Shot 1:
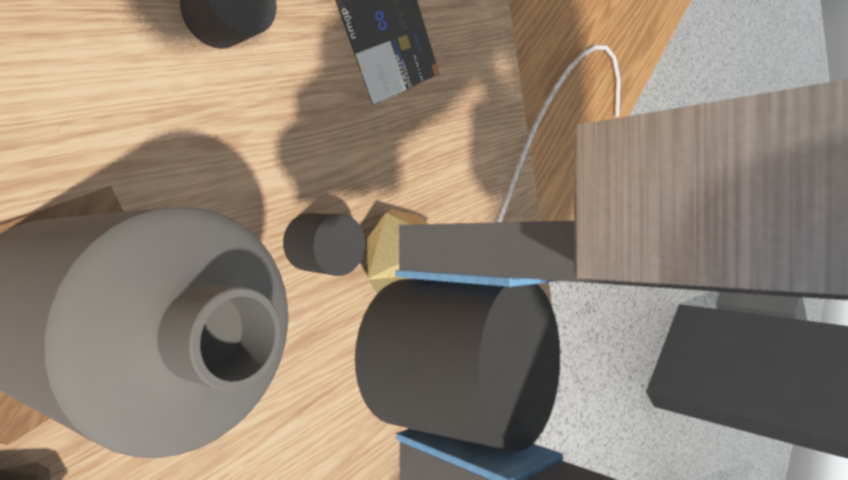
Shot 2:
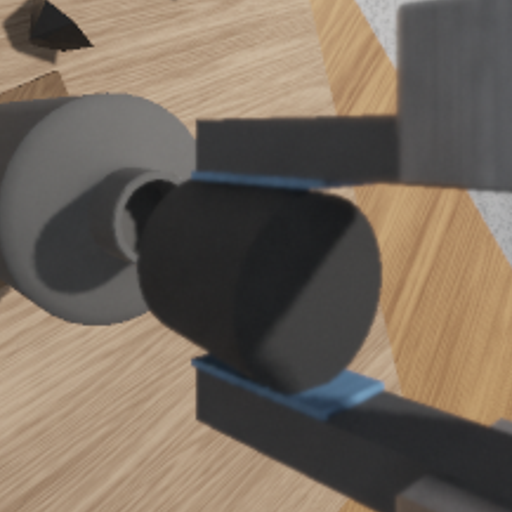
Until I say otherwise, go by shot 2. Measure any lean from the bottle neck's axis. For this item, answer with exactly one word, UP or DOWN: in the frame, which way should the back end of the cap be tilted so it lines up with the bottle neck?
UP
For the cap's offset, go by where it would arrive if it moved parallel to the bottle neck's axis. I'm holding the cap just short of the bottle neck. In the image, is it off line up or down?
down
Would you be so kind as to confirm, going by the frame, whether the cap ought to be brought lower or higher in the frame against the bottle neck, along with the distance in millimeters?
Higher, 4 mm
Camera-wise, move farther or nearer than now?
Farther
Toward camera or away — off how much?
11 mm toward the camera.
